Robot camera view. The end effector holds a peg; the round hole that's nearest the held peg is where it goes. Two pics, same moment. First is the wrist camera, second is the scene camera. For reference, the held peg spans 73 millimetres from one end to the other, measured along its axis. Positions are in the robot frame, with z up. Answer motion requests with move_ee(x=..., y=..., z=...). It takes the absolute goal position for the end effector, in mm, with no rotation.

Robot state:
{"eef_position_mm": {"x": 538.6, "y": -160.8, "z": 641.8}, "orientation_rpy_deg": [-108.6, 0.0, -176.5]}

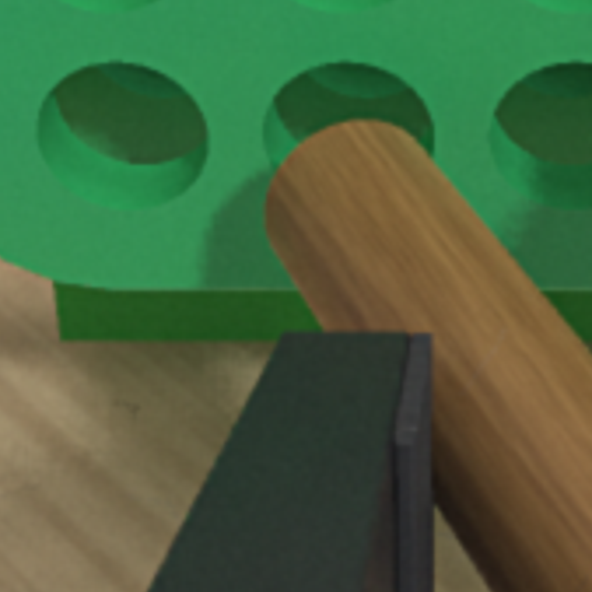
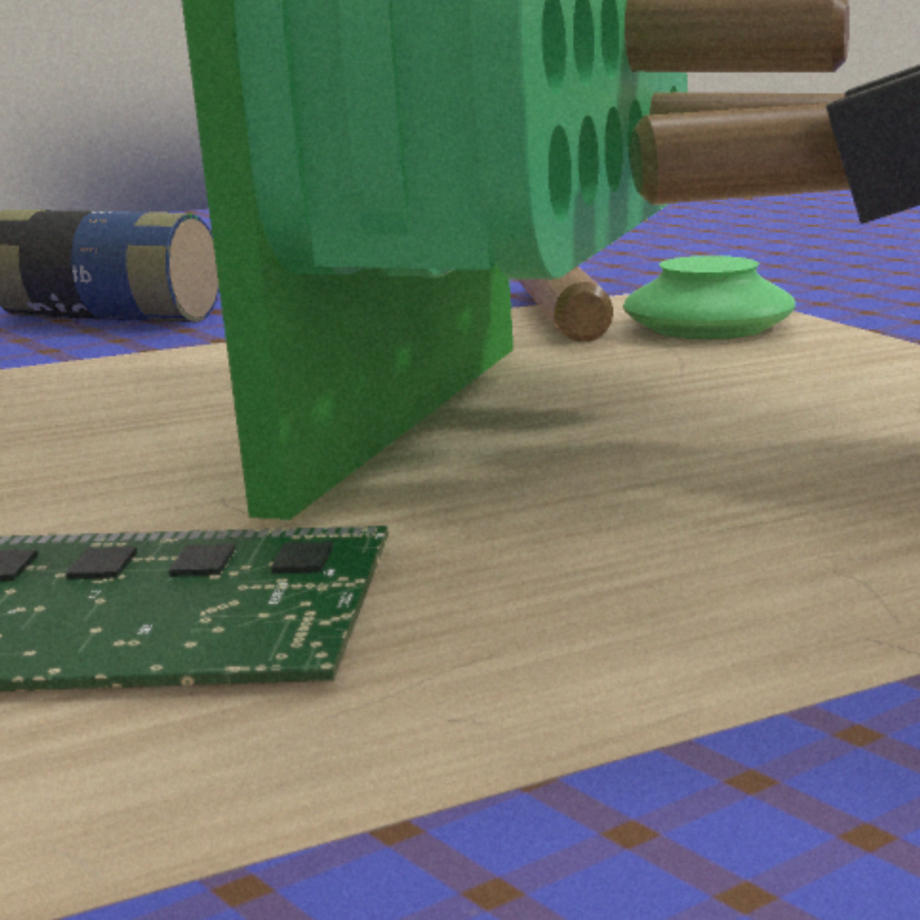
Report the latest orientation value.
[-108.6, 0.0, -176.5]
